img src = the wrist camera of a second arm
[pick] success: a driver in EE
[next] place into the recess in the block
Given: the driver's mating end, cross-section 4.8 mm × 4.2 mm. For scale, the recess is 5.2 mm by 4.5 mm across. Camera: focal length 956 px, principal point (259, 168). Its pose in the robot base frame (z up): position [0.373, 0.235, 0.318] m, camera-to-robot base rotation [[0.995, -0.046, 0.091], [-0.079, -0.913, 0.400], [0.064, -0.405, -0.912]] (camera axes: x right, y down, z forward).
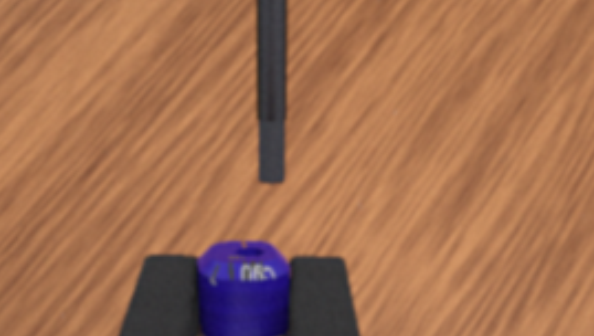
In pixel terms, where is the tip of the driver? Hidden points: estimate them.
(271, 181)
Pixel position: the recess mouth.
(249, 252)
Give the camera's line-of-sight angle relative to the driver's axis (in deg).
75
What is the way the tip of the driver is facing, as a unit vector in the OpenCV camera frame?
[0.00, 0.97, 0.24]
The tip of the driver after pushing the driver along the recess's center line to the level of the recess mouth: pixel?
(271, 247)
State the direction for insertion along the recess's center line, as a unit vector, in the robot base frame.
[-0.02, -0.81, -0.58]
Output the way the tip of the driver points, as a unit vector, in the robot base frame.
[-0.02, -0.79, -0.61]
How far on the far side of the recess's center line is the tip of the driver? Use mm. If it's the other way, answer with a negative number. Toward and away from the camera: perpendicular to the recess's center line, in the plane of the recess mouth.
2
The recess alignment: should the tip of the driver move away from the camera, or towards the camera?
Towards
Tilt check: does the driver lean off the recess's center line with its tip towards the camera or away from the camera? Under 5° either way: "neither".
neither
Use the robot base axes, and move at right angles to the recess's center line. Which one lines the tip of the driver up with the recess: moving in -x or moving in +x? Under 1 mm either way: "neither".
-x
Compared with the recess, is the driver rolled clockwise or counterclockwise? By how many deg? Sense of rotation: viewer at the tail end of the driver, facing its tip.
Hard to tell from this view: somewhere between 11° counterclockwise and 45° counterclockwise. A closer look or another angle would help.
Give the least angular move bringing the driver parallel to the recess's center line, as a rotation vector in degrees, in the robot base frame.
[-2, 0, 0]
